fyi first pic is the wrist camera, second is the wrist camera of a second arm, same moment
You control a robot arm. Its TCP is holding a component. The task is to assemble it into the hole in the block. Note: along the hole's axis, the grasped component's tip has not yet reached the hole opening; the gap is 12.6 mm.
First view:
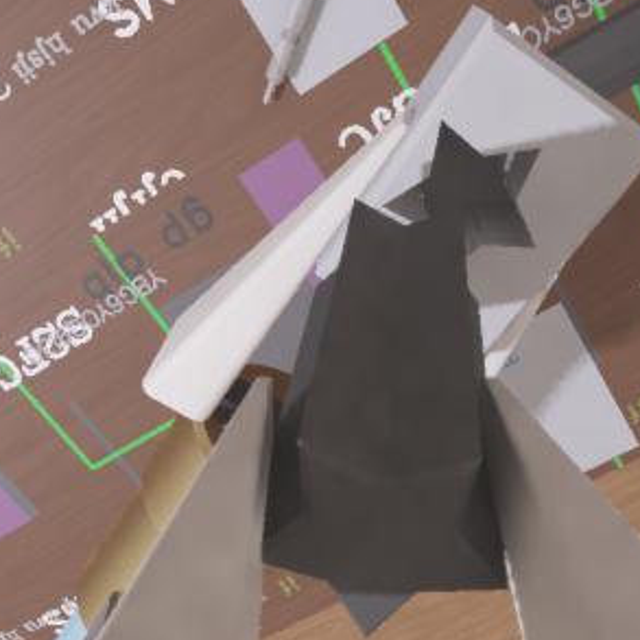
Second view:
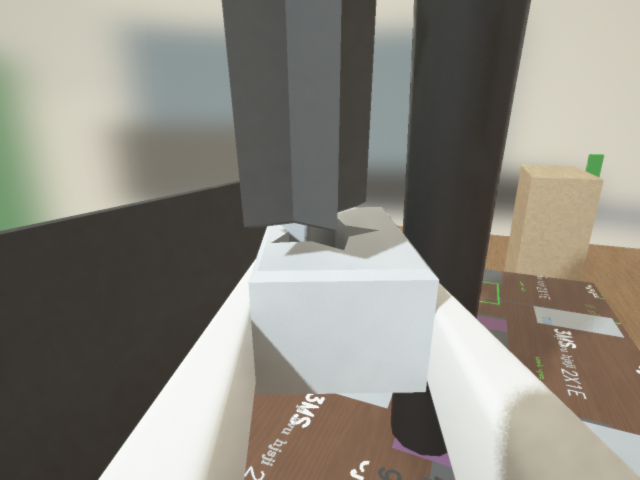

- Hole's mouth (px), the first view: [467, 202]
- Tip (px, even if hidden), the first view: [400, 268]
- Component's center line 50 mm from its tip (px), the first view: [390, 382]
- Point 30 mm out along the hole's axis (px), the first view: [481, 242]
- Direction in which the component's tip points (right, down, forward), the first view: [0.10, -0.53, 0.84]
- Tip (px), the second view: [299, 210]
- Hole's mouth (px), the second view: [321, 231]
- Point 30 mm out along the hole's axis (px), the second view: [320, 143]
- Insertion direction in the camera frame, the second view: [0.01, 0.94, 0.35]
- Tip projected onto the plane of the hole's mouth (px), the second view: [300, 250]
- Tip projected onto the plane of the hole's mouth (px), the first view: [398, 250]
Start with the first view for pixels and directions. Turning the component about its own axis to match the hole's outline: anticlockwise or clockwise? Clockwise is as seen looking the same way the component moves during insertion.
Clockwise
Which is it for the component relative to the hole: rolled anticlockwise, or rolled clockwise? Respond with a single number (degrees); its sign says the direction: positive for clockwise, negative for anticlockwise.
-11
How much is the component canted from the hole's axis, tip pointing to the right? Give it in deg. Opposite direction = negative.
4
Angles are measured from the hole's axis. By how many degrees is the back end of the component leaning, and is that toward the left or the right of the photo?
4°, toward the left.
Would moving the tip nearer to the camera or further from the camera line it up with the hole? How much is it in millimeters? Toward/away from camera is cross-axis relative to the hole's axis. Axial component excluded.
Nearer, 8.2 mm
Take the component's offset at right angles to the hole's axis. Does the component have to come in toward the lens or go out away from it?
in
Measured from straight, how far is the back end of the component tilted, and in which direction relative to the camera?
4°, away from the camera
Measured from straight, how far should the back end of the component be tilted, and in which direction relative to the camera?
4°, toward the camera
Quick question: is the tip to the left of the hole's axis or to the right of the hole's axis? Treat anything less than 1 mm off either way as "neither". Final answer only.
Left
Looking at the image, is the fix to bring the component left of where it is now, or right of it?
The fix is to bring it right.
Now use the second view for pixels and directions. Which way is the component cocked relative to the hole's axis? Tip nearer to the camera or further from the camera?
Further
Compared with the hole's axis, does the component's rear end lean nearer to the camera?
Yes
